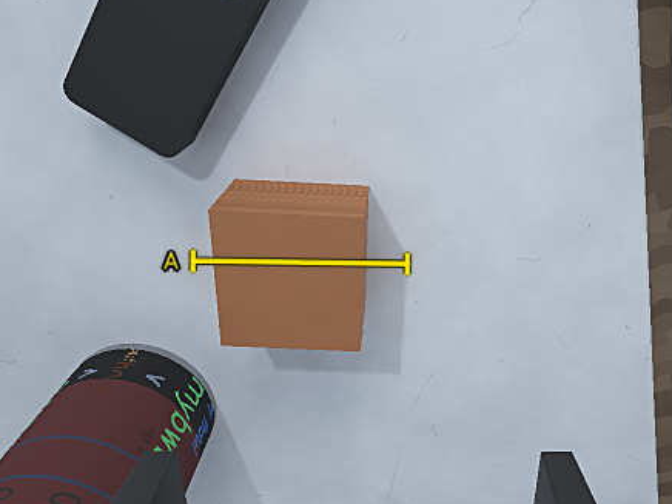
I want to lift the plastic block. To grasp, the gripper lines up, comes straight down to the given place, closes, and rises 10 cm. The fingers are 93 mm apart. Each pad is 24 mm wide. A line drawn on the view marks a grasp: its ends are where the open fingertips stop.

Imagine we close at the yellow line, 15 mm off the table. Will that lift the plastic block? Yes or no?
Yes
